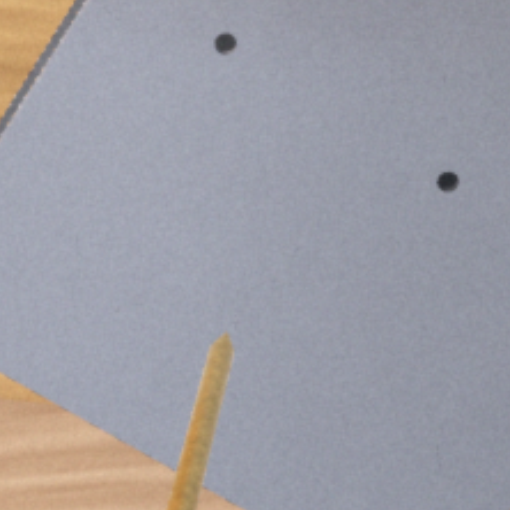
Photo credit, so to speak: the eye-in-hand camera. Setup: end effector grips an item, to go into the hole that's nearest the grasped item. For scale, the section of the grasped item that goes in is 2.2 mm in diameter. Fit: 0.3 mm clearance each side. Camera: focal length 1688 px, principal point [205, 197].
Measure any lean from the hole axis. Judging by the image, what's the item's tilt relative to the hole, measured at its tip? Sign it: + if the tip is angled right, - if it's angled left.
6°

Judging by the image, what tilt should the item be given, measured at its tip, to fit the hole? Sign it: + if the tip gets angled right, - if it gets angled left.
-6°

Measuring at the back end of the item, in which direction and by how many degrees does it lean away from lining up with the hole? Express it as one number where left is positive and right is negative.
+6°

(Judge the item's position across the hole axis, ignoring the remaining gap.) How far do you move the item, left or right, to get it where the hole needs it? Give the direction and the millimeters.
1.5 mm left

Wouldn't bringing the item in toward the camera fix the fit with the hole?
Yes

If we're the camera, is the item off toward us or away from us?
away from us

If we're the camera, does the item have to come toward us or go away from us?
toward us

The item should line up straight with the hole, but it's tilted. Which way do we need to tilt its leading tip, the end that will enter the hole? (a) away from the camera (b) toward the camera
a

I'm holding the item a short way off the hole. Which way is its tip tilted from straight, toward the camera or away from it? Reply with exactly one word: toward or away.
toward

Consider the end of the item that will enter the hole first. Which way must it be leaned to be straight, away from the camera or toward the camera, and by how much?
Away from the camera, 2°
